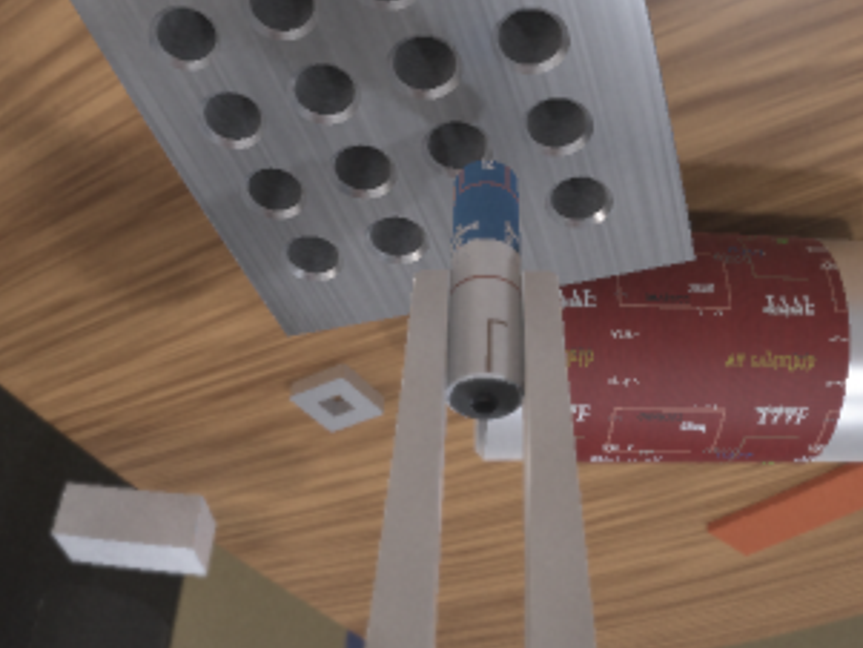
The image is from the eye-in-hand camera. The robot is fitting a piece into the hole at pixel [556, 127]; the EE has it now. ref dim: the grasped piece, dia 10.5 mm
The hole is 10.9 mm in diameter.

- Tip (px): (486, 183)
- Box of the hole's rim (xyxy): [526, 102, 587, 151]
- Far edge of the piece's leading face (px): (488, 205)
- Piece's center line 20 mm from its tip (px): (485, 269)
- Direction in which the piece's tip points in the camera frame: [0.05, -0.72, 0.69]
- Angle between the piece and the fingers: 0°
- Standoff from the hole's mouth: 15.1 mm
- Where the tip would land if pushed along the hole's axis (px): (486, 128)
